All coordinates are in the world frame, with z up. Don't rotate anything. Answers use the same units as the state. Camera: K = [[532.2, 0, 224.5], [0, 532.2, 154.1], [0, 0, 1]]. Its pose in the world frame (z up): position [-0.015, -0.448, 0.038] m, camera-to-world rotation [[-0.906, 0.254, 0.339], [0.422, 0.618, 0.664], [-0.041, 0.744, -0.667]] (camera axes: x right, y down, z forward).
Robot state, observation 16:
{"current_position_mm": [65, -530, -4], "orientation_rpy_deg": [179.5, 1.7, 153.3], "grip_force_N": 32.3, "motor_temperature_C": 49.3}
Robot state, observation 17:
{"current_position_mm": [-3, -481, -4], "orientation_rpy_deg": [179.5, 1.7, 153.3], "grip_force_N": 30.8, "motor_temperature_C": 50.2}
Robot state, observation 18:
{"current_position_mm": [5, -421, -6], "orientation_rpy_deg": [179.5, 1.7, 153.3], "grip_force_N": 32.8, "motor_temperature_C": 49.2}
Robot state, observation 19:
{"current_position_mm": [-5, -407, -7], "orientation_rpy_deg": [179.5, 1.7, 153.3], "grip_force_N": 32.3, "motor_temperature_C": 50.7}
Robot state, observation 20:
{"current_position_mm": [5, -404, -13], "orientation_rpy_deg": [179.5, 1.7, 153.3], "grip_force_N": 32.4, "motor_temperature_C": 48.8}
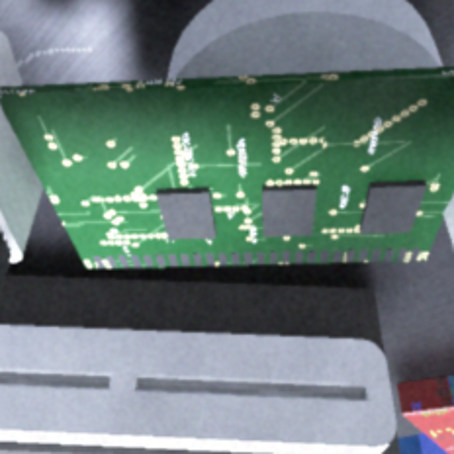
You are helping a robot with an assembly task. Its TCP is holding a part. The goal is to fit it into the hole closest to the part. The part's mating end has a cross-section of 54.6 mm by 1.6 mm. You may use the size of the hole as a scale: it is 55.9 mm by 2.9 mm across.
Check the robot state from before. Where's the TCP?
[5, -404, -13]
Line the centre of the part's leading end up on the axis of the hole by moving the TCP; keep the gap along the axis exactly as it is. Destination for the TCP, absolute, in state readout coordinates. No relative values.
[3, -403, -12]
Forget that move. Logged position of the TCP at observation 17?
[-3, -481, -4]
